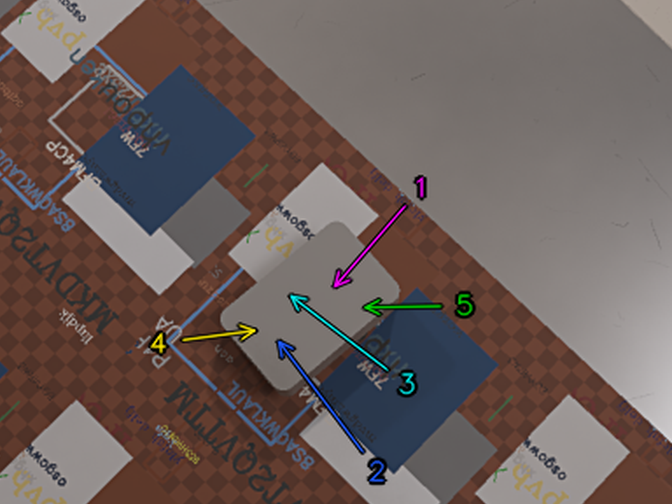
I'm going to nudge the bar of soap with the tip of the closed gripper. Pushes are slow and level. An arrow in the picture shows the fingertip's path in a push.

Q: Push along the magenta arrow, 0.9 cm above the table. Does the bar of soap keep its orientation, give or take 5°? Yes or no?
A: Yes
